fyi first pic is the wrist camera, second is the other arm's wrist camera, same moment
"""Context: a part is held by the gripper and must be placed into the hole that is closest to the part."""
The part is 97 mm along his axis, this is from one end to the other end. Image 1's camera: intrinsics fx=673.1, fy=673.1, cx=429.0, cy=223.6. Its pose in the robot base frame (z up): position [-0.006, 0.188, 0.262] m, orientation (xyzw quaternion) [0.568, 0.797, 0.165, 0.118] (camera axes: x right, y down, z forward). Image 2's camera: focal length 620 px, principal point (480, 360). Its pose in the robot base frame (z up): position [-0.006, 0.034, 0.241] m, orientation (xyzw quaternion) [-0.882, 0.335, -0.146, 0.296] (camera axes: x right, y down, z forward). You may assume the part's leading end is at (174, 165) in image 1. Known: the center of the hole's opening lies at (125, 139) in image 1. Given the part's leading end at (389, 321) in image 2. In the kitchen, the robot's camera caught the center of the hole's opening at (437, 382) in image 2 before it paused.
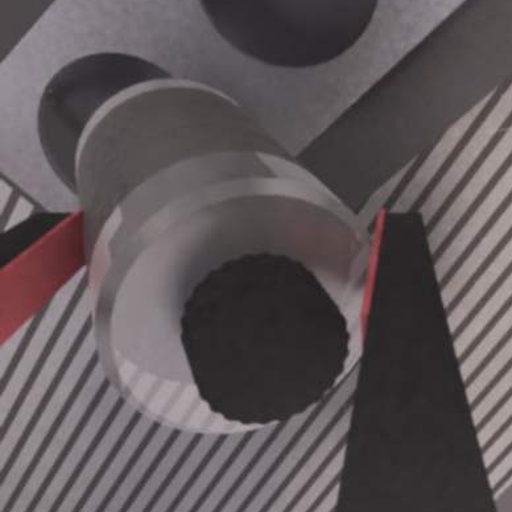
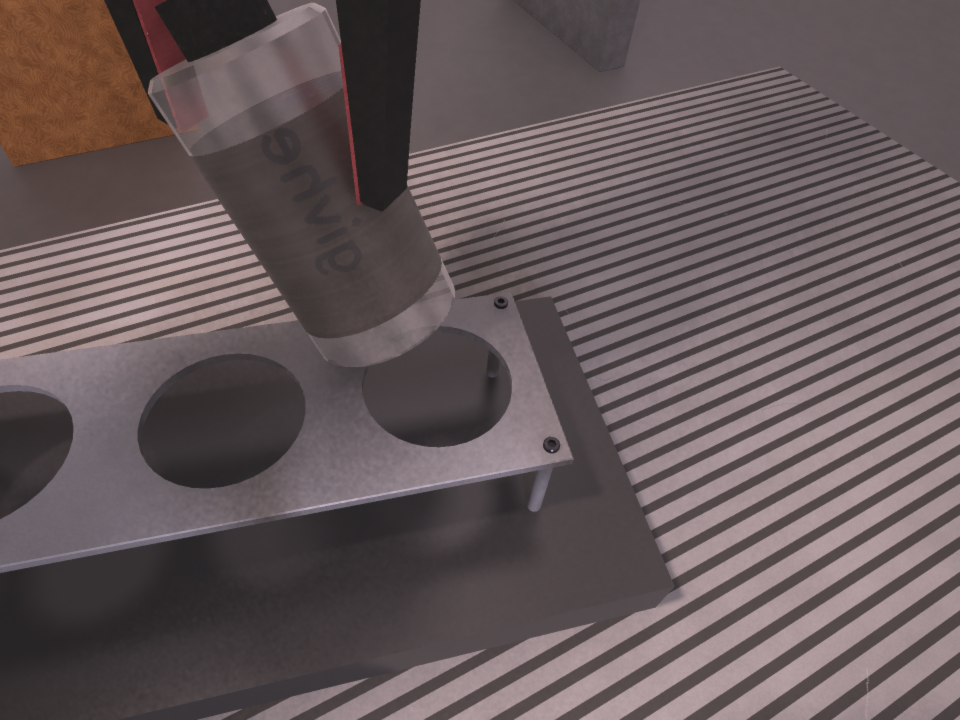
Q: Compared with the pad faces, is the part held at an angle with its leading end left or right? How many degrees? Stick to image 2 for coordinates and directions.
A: right, 27°

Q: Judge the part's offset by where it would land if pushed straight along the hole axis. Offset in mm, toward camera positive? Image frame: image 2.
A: -13 mm

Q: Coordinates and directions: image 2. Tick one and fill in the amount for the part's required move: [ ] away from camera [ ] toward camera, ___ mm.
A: Toward camera, 13 mm

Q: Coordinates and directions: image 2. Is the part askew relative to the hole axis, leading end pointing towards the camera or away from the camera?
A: towards

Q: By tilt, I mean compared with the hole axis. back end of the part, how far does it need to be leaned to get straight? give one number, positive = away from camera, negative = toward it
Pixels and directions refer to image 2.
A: -16°

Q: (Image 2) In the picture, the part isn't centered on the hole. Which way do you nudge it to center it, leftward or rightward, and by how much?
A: Rightward, 15 mm

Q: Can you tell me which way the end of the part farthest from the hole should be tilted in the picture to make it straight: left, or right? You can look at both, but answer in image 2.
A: Right

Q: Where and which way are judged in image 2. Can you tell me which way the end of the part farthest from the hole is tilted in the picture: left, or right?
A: Left
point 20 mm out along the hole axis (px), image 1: (92, 161)
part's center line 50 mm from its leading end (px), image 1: (212, 236)
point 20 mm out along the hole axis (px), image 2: (438, 342)
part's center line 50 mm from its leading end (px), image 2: (308, 176)
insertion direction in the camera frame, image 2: [-0.06, 0.62, 0.78]
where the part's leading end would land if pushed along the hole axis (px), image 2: (391, 353)
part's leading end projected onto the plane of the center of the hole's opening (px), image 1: (193, 147)
